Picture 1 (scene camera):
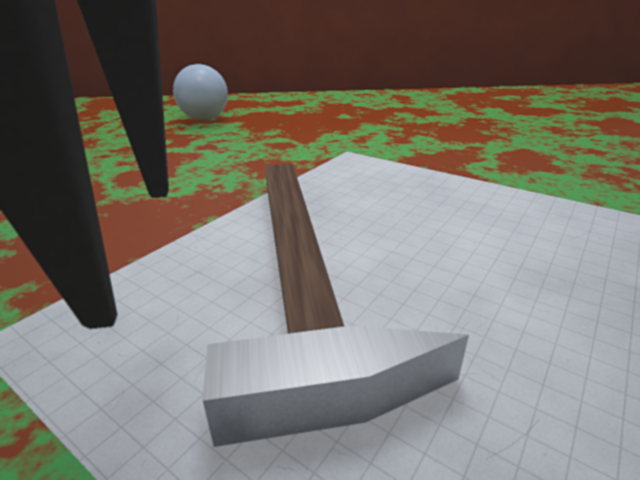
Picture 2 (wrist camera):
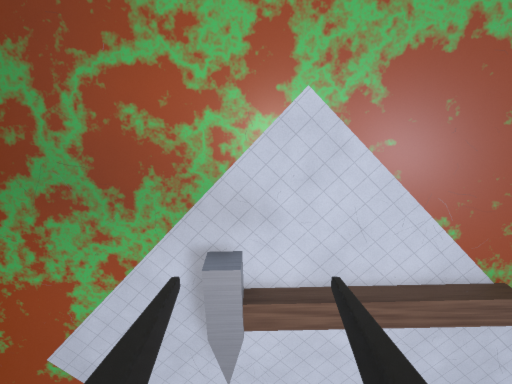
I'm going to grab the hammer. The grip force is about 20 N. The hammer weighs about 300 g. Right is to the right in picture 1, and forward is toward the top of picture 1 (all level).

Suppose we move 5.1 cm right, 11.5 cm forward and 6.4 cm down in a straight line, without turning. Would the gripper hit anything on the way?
Yes.
